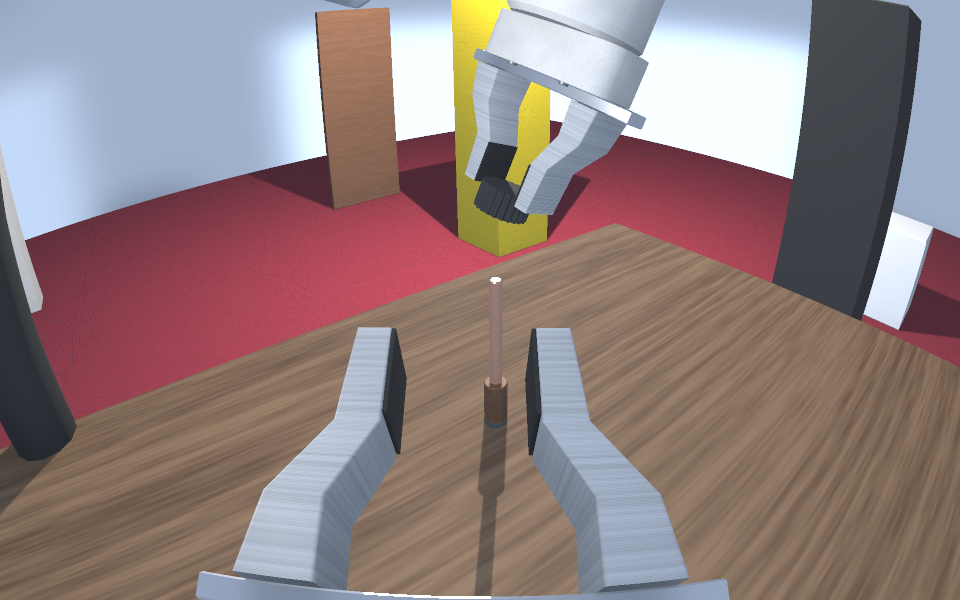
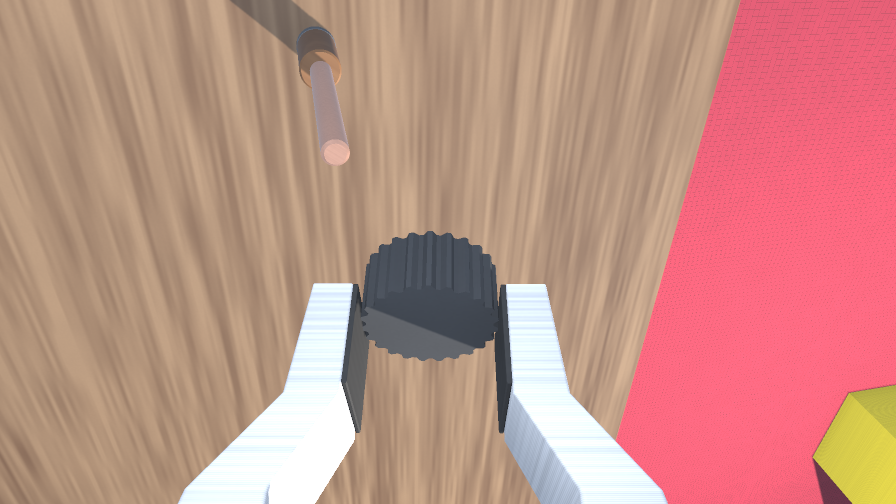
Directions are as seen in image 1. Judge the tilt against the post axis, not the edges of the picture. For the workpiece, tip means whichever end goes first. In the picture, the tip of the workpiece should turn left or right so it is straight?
right
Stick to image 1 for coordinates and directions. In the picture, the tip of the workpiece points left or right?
left
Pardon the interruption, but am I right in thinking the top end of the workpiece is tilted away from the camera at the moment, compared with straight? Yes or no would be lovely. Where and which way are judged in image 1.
Yes
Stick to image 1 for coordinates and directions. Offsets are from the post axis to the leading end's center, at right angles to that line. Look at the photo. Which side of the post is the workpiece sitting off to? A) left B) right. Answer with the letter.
B
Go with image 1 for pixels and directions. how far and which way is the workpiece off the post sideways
2.2 mm right
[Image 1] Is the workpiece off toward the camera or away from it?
away
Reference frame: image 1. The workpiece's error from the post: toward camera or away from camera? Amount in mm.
Away from camera, 25.3 mm.
